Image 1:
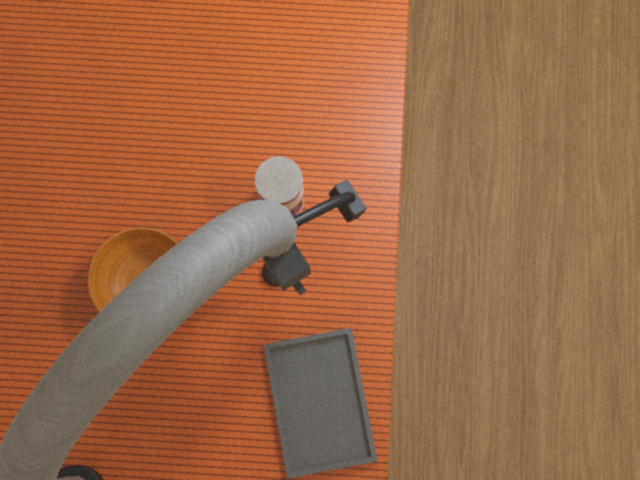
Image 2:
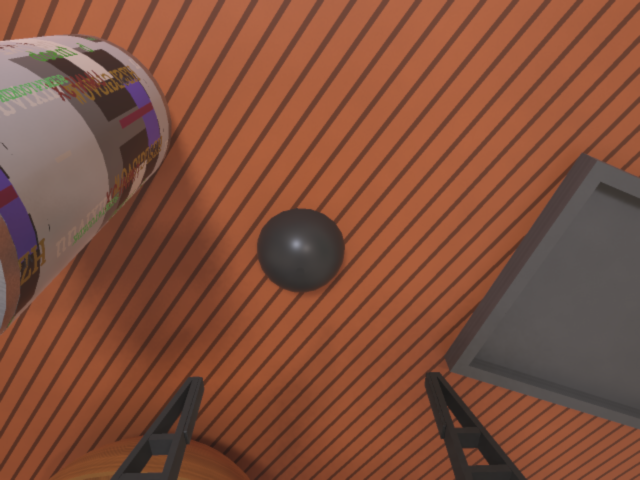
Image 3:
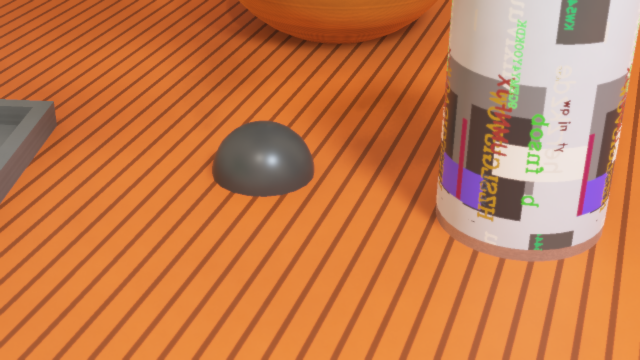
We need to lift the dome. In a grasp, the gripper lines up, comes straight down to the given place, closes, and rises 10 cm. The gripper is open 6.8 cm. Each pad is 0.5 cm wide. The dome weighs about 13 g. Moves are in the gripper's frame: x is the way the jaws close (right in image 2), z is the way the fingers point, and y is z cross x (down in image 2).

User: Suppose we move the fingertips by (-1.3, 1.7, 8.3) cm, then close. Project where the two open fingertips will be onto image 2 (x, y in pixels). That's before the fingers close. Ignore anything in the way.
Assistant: (216, 282) and (355, 280)

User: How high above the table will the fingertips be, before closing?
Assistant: 1.4 cm

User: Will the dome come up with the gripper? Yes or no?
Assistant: No
